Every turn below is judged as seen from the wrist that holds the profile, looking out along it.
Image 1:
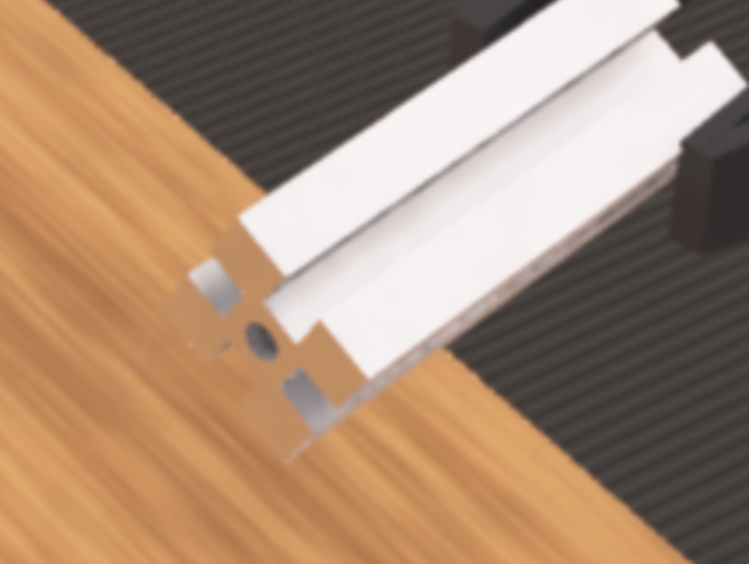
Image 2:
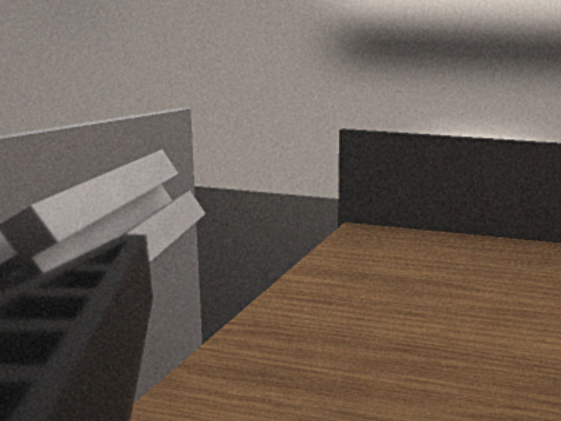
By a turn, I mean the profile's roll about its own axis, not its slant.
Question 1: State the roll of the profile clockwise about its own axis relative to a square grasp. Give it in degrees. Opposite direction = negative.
-30
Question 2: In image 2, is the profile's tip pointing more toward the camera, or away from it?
away
